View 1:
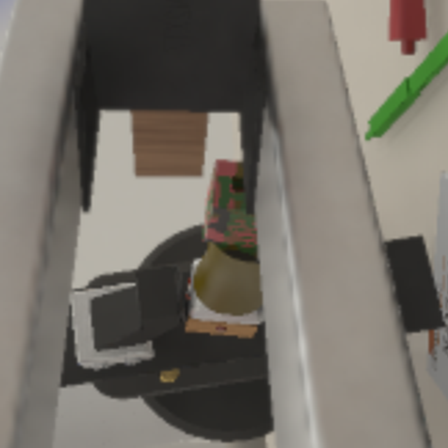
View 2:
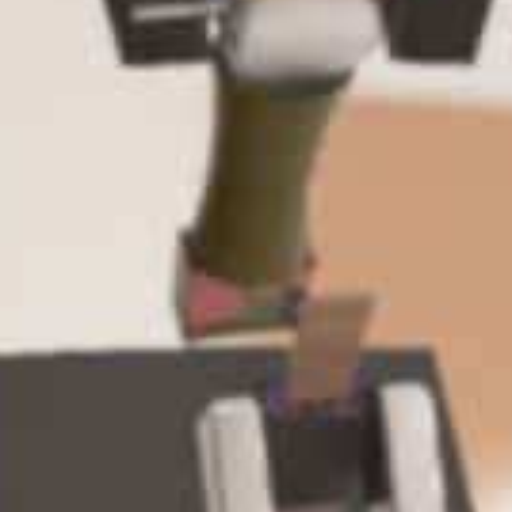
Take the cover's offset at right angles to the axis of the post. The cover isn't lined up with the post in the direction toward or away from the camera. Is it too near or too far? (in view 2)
Too near

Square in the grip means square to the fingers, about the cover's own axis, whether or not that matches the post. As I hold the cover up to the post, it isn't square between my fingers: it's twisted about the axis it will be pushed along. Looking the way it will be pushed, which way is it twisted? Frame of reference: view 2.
Counterclockwise

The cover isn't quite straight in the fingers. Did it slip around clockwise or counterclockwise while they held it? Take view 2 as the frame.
It slipped around counterclockwise, 13 degrees.

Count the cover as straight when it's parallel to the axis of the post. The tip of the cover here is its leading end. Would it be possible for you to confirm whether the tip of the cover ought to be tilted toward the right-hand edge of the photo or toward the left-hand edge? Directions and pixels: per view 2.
It ought to be tilted toward the right-hand edge.

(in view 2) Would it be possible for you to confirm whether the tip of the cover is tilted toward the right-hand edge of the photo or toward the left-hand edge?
It is tilted toward the left-hand edge.

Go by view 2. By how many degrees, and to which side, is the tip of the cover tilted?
2° to the left

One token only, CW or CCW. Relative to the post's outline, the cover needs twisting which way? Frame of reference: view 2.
CW

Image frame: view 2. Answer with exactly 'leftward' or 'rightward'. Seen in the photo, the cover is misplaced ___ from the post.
leftward

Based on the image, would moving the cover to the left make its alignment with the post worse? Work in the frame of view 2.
Yes

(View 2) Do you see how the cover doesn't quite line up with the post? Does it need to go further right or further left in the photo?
It needs to go further right.
